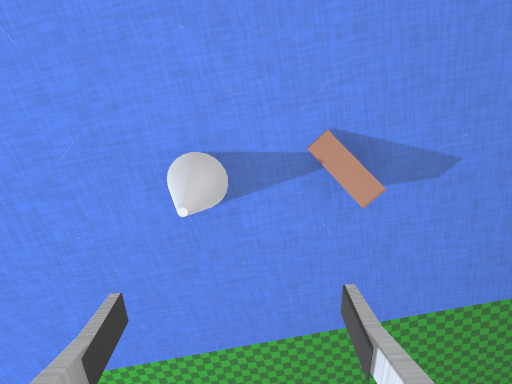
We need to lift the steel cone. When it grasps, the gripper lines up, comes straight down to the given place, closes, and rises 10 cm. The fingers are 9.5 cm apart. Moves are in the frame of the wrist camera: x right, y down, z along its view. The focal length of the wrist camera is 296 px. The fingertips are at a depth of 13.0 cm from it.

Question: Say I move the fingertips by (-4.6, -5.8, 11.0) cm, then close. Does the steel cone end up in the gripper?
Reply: No

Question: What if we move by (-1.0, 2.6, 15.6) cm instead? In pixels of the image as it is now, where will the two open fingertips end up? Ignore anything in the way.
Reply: (186, 271) and (285, 267)

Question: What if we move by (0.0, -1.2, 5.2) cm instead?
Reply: (162, 254) and (317, 248)
